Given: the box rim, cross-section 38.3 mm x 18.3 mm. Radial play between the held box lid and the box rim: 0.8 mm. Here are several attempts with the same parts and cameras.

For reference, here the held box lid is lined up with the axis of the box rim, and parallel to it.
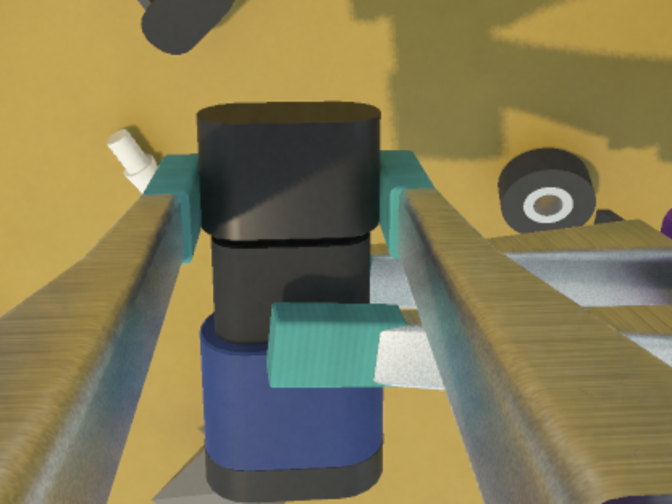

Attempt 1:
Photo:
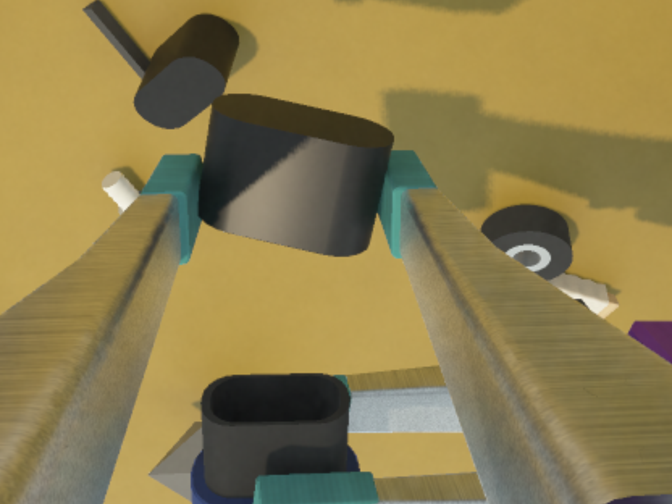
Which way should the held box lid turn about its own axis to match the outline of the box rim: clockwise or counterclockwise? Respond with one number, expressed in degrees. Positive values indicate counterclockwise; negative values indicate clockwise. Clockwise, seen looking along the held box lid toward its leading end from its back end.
+10
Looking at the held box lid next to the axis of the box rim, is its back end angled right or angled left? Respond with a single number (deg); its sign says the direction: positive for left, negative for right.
-10
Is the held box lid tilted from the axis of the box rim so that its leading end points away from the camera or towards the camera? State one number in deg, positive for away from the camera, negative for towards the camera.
-3
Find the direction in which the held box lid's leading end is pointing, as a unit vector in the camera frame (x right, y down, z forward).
[-0.19, 0.93, 0.31]
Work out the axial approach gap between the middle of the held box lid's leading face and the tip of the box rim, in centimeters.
4.8

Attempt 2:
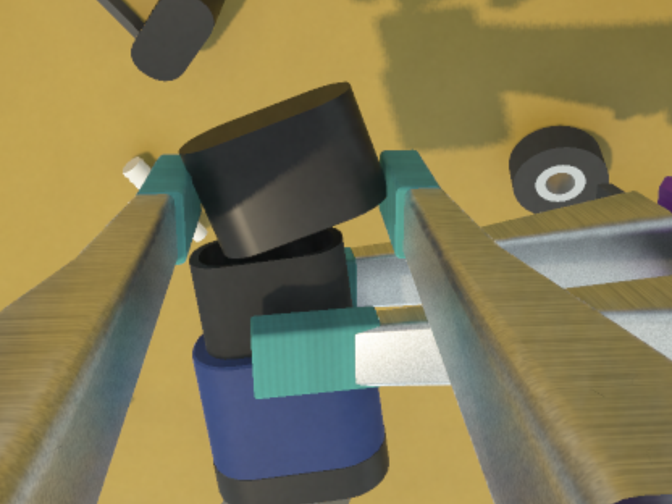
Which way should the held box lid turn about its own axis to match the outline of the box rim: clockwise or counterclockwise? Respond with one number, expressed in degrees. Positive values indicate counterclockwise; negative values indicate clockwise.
-2
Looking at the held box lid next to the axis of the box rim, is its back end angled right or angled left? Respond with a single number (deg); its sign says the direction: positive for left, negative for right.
+13
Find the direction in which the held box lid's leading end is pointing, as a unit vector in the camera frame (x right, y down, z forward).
[0.35, 0.91, 0.23]
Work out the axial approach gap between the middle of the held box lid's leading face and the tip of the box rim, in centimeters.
0.7

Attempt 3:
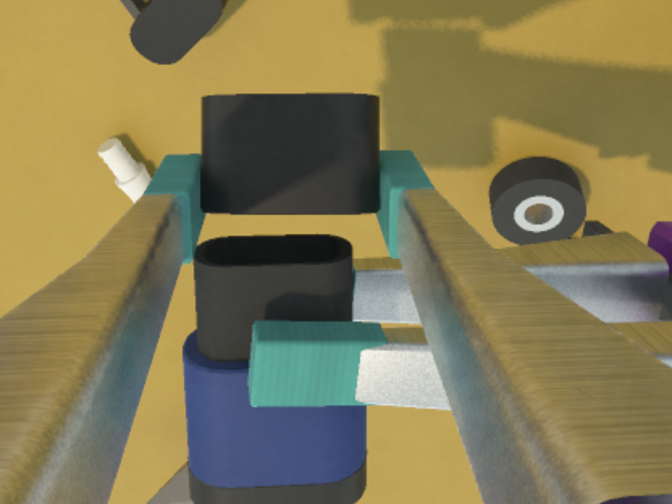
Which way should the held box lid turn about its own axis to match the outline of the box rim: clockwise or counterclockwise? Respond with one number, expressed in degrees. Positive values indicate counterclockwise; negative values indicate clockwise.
+10
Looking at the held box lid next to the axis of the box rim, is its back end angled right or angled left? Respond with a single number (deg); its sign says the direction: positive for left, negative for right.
-1
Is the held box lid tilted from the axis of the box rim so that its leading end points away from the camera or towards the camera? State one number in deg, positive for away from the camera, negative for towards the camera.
-17
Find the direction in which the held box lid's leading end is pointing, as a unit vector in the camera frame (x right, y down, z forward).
[0.00, 1.00, -0.05]
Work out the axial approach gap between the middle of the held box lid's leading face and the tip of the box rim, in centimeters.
1.0

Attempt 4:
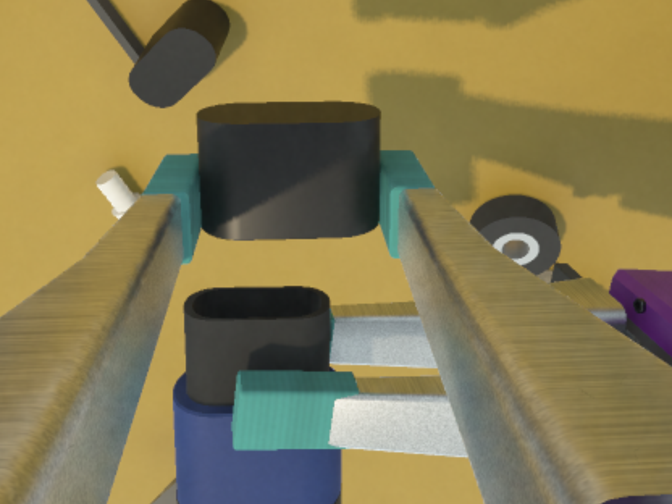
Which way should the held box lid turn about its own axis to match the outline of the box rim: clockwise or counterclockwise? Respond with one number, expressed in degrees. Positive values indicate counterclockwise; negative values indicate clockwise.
0
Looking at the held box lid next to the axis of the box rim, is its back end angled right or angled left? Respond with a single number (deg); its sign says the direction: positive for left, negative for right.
+1
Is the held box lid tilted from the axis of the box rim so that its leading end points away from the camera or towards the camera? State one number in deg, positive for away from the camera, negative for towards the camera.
0
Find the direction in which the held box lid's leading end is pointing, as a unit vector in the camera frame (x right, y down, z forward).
[0.00, 0.97, 0.24]
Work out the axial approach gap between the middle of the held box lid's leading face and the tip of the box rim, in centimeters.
2.7

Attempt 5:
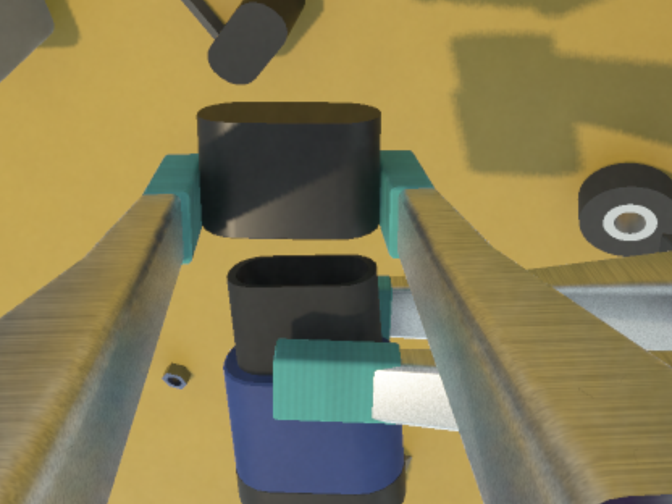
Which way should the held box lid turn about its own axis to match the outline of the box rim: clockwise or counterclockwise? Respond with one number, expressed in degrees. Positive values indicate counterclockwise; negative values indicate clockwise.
-5
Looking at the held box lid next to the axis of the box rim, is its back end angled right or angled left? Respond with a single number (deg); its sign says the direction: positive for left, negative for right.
-4
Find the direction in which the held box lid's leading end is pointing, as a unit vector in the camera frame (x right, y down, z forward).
[0.00, 0.97, 0.24]
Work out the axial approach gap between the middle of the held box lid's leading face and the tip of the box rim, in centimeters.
1.6

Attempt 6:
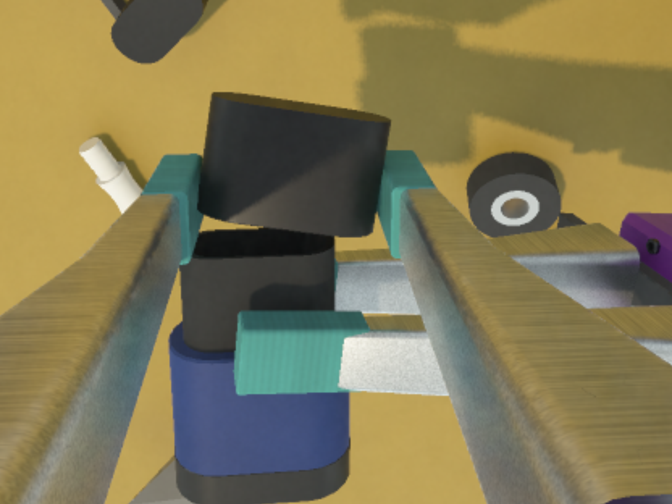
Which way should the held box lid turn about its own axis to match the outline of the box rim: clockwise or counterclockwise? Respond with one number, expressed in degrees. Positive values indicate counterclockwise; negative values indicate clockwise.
+2
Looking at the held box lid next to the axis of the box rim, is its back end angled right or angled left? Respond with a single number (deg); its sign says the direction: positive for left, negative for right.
-9
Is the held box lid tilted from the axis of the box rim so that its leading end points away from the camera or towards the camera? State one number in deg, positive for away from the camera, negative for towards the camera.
-6
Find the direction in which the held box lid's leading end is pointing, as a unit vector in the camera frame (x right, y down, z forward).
[-0.15, 0.98, 0.12]
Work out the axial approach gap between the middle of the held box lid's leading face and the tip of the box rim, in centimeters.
0.8
